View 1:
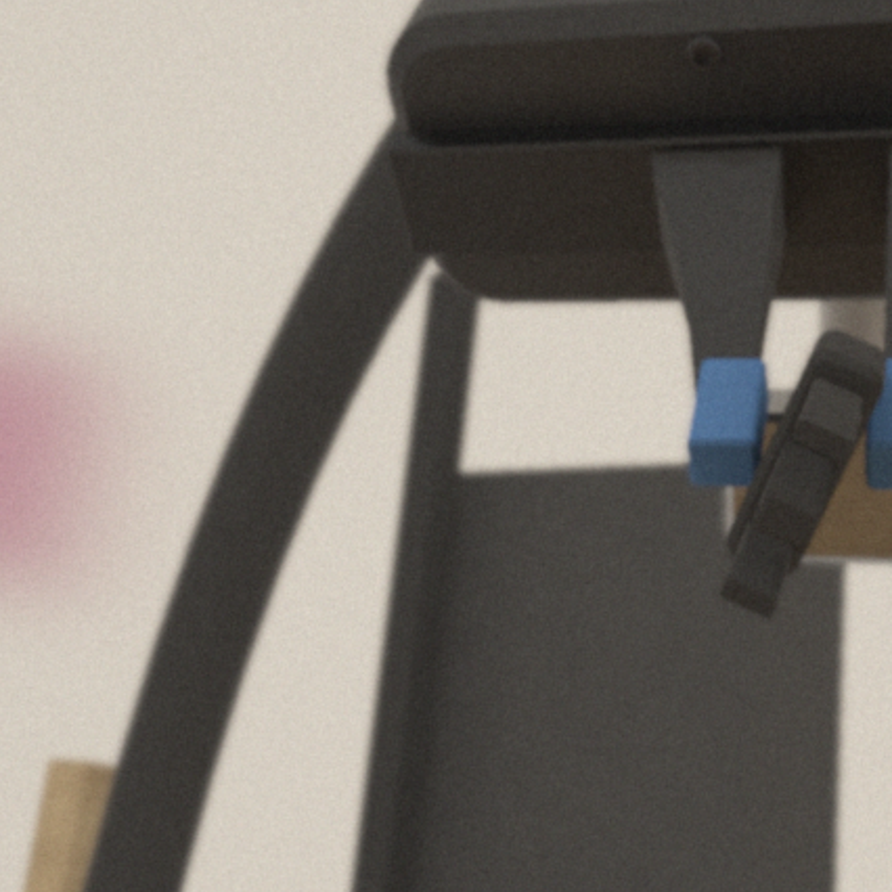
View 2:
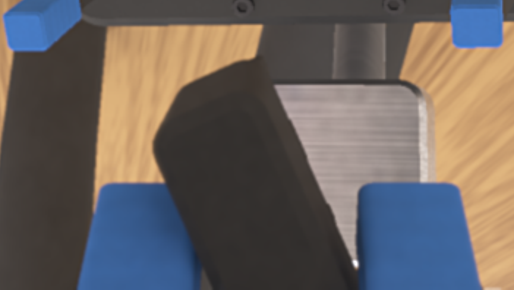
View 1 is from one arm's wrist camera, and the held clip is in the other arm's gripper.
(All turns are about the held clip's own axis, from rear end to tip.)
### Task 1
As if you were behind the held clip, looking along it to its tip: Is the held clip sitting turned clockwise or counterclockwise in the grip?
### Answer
Counterclockwise
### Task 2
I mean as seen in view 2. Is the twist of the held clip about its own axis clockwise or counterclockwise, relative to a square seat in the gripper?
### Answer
Counterclockwise
